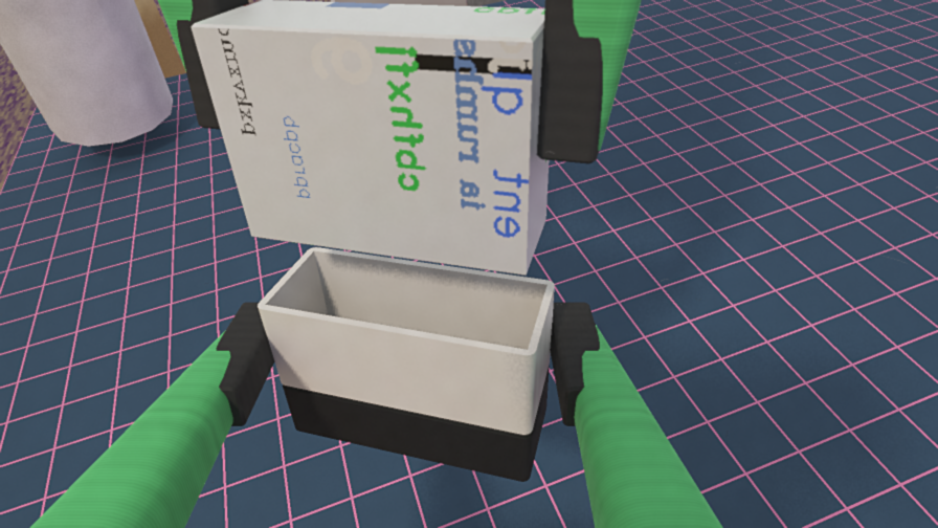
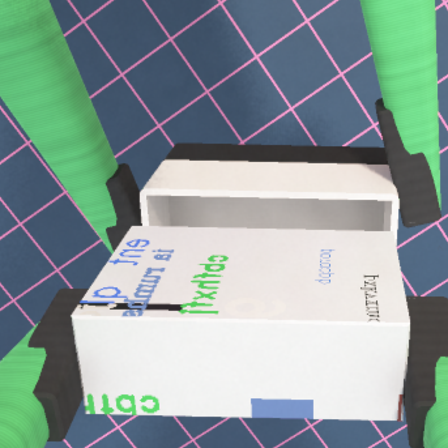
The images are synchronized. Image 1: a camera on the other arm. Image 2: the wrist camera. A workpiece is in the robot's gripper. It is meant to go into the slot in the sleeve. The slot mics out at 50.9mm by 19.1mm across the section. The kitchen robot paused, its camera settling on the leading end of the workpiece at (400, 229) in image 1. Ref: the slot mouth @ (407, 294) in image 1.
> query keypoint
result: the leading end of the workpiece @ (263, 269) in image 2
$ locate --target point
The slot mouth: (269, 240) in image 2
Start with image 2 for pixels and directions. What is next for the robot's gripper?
It's lined up and straight, so push it straight in.
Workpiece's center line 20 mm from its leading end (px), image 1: (387, 121)
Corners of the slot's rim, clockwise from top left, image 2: (146, 195), (392, 200), (387, 283), (153, 278)
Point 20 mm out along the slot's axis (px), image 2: (261, 281)
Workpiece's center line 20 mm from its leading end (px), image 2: (253, 320)
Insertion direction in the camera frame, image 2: [0.01, -0.43, 0.91]
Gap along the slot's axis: 15 mm
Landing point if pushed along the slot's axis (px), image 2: (269, 240)
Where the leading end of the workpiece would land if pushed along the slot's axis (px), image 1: (407, 294)
